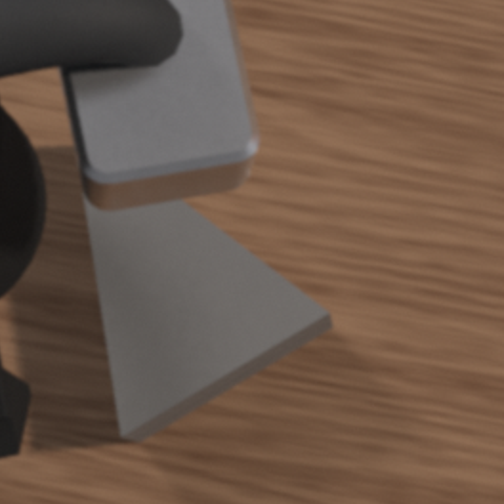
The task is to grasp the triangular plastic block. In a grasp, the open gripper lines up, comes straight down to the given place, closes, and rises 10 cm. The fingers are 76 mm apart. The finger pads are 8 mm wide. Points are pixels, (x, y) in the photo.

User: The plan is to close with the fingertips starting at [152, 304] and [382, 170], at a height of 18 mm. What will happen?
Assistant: A finger hits the triangular plastic block on the way in.
